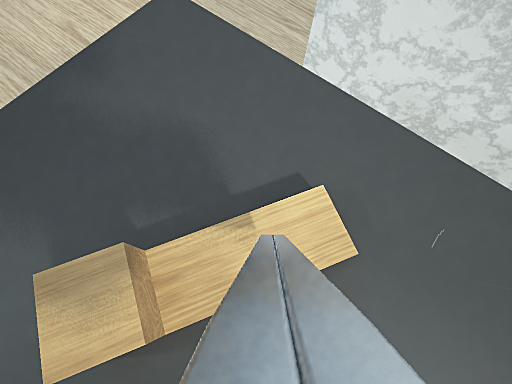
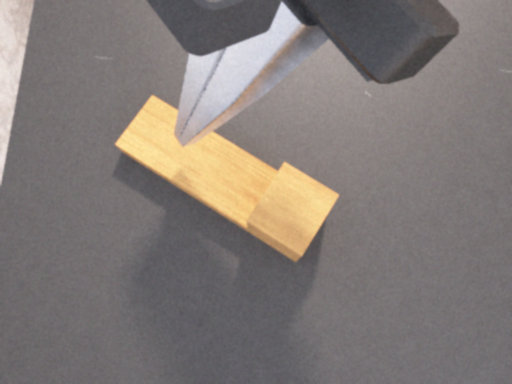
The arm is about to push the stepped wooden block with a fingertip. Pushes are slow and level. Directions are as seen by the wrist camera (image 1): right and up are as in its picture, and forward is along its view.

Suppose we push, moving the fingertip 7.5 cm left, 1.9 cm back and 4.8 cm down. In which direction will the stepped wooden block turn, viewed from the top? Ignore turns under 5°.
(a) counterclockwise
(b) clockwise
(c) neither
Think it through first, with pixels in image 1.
The push goes from (272, 242) to (97, 365).
In image 1, it goes mostly left.
The center of mass is at (188, 277). Projected to the push's height, it's at (178, 275).
The push's line passes below the center of mass.
Pushing left, below the center of mass, turns it clockwise.
Answer: b

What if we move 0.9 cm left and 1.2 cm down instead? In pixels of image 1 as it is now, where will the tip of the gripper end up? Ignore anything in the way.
(254, 267)

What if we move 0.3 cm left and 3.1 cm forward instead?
(264, 233)

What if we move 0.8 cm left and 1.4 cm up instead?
(256, 213)

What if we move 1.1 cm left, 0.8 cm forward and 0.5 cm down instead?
(249, 249)

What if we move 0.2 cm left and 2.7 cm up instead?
(267, 187)

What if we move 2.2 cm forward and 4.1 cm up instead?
(269, 163)

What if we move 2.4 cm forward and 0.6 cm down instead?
(269, 246)
